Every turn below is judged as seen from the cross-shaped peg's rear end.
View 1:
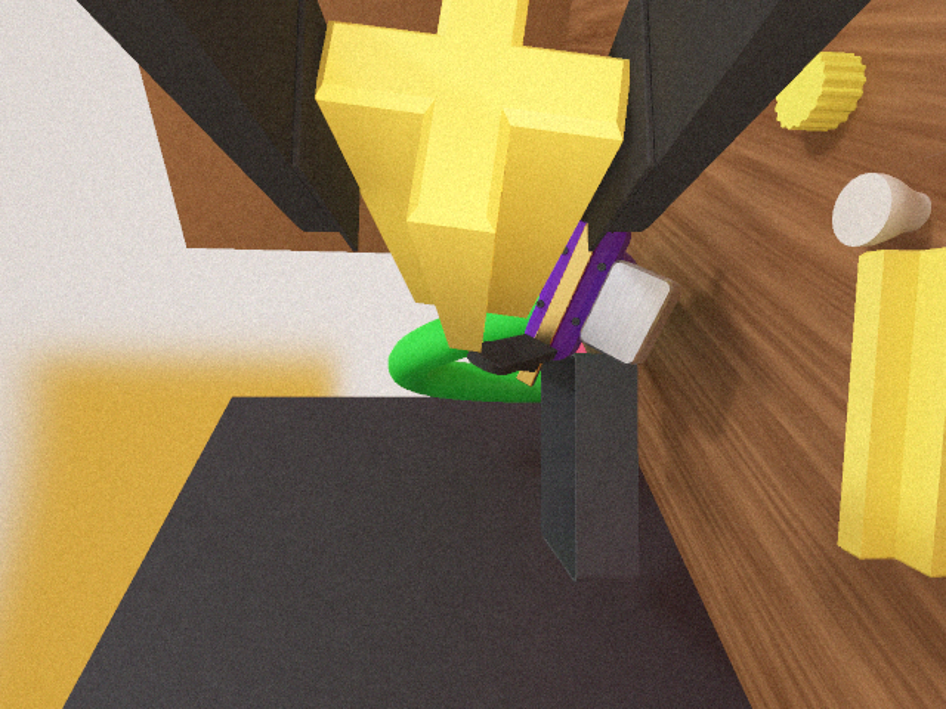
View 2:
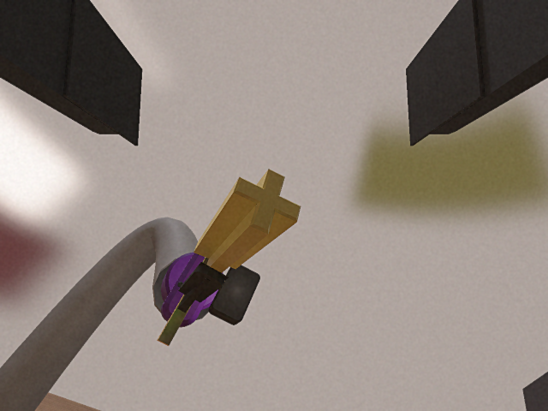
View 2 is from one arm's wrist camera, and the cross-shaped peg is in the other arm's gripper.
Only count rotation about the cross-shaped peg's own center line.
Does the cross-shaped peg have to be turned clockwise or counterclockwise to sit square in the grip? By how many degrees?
Counterclockwise, 8.1°

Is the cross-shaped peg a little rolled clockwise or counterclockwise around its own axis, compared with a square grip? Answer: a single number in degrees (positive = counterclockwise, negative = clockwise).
-8.1
